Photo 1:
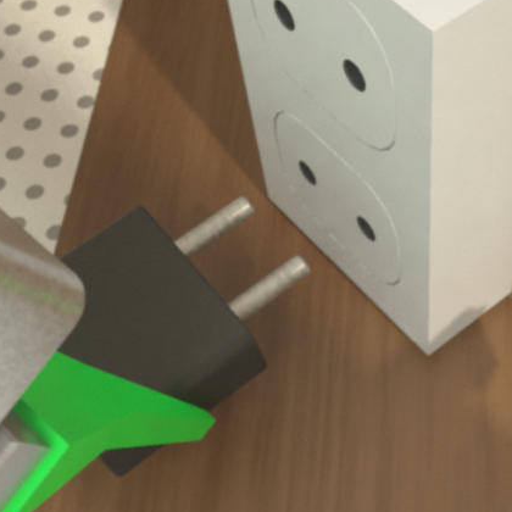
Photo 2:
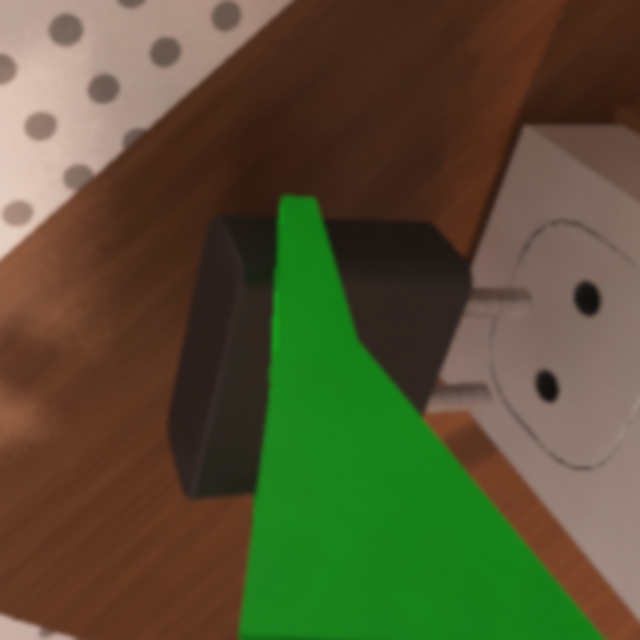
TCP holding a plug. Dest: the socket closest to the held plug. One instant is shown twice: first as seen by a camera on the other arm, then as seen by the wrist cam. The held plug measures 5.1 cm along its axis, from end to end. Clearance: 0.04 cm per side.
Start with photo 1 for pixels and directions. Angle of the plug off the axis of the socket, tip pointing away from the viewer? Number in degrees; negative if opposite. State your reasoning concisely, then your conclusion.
If it were straight, the plug would be seen about 74° from end-on
It's seen about 79° from end-on
Its tail end leans 79 - 74 = 5° away from the viewer, so its tip points toward the viewer
=> -5

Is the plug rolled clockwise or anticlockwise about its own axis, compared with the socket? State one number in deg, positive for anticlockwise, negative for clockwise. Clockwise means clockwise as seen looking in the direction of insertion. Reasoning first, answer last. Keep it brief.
Across its tip, its midline runs from (243, 197) to (310, 269)
Matched to the socket, that would run from (243, 197) to (310, 270)
So it's rolled about 1° anticlockwise
=> +1

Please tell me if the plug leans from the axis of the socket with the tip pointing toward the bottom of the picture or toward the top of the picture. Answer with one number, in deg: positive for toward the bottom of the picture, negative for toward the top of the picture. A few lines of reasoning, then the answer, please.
Tip at (276, 232)
30 mm back along its center line: (149, 322)
If it were straight, that would be at (147, 318)
The difference has a component of 4.6 px toward the bottom of the picture
At about 5.34 px/mm, that's 4.6 / 5.34 = 0.9 mm
Its tail end leans asin(0.9 / 30) = 2° that way, so its tip points toward the top of the picture
=> -2

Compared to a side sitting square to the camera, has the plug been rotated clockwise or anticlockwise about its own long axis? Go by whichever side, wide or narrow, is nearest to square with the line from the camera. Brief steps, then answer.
Across its tip, its midline runs from (243, 197) to (310, 269)
Square to the camera, that would run from (241, 184) to (310, 280)
So it's rolled about 34° anticlockwise
=> anticlockwise
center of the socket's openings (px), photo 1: (336, 200)
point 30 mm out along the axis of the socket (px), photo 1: (214, 281)
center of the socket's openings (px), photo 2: (566, 343)
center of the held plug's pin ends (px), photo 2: (504, 350)
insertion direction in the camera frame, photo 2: [0.90, -0.03, 0.43]
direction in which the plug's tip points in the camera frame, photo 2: [0.93, 0.04, 0.36]
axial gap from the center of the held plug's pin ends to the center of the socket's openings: 14.3 mm
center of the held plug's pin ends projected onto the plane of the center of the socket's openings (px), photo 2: (570, 340)
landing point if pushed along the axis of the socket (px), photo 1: (332, 195)
